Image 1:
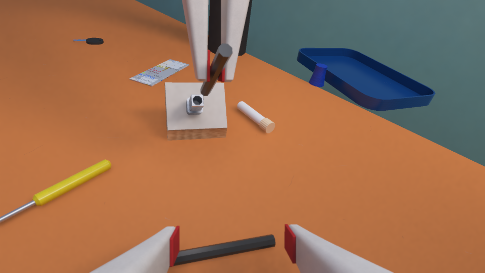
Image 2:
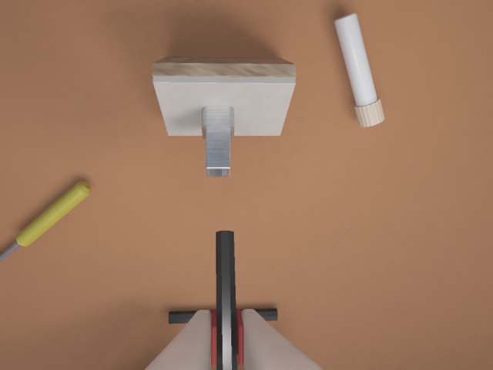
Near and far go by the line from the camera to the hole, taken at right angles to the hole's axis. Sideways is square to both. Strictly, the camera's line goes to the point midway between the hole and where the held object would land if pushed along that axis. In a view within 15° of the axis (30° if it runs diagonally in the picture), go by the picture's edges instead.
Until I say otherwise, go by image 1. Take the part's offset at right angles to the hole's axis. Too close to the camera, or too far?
Too far.
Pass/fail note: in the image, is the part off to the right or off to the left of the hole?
Off to the right
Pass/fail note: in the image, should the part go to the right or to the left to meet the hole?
To the left
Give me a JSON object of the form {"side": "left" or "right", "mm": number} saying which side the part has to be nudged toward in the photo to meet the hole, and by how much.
{"side": "left", "mm": 2.0}
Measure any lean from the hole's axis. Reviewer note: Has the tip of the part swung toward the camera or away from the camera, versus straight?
The tip has swung 3° toward the camera.
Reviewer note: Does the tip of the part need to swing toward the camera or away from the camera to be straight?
The tip needs to swing 3° away from the camera.
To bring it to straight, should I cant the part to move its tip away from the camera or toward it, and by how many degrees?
Tip away from the camera, 3°
